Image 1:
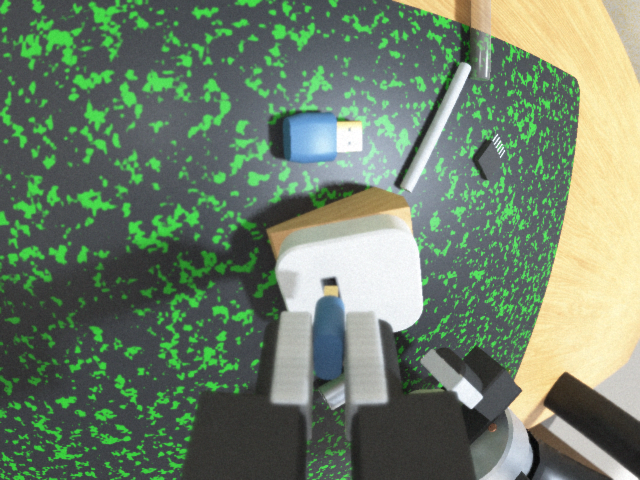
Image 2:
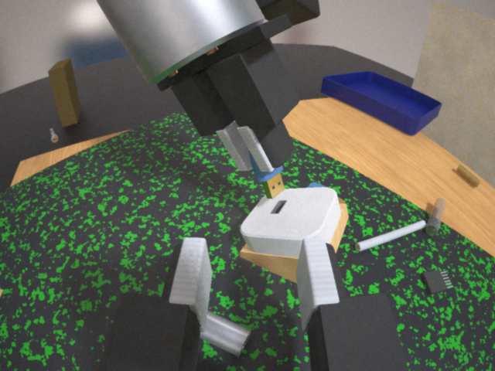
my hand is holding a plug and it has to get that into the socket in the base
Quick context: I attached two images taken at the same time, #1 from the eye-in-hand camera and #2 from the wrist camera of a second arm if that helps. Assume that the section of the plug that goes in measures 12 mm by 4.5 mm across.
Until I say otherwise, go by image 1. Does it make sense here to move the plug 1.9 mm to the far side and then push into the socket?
No. Swing the plug's back end 7° to the far side, pivoting on its tip. Twist it 12° counterclockwise, as seen from its back end. Then make that move, and slide it straight in.
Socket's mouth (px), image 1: (331, 292)
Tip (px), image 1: (331, 301)
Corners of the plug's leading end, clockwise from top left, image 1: (324, 285), (337, 285), (337, 316), (324, 316)
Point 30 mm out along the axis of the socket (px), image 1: (332, 351)
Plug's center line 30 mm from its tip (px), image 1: (327, 357)
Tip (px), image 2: (276, 194)
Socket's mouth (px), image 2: (278, 207)
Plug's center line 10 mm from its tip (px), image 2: (271, 178)
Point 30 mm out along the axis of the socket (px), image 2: (261, 162)
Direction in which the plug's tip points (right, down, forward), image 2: [0.31, 0.90, 0.31]
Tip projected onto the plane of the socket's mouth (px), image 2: (280, 205)
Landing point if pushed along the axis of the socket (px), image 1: (330, 288)
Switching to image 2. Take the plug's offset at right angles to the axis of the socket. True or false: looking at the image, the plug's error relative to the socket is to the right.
True
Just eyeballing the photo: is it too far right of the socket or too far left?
It's too far right.
